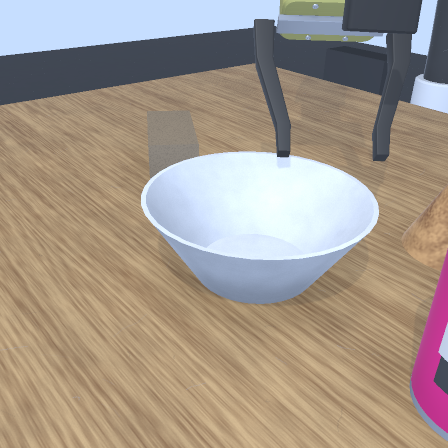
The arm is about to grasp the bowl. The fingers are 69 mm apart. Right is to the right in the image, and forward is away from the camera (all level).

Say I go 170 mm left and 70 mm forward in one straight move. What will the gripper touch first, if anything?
Nothing
